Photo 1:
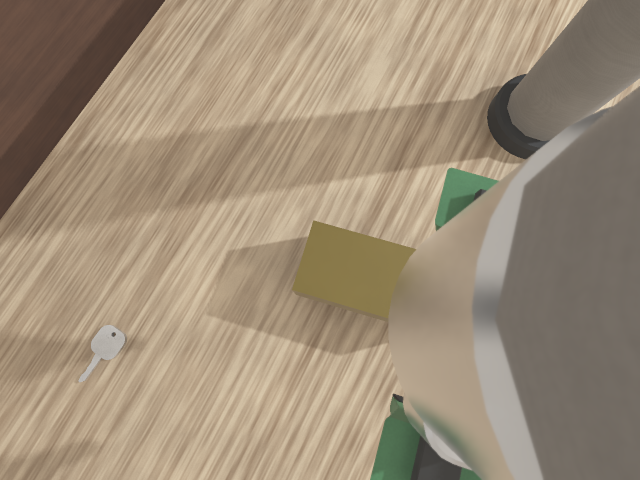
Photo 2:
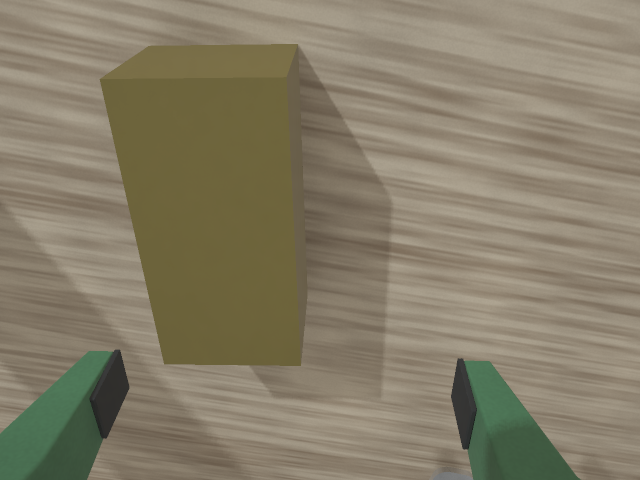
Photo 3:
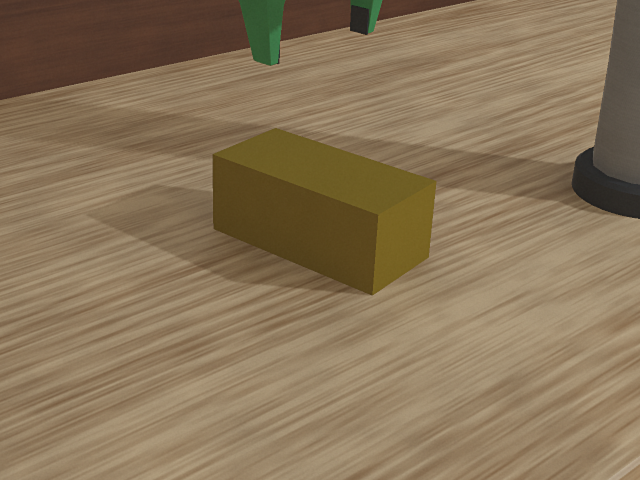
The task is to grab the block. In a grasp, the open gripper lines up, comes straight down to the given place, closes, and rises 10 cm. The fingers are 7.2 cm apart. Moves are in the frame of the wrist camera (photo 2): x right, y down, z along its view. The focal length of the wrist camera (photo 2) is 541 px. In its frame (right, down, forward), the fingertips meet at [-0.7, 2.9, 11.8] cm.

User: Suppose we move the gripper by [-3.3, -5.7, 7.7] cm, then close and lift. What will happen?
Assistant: It's held firmly, and lifts cleanly.

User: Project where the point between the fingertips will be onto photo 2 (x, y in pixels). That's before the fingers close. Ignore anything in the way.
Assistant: [210, 163]

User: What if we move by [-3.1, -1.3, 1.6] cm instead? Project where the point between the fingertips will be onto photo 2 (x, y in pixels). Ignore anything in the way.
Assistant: [166, 303]

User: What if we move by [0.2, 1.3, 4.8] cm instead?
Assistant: [302, 377]
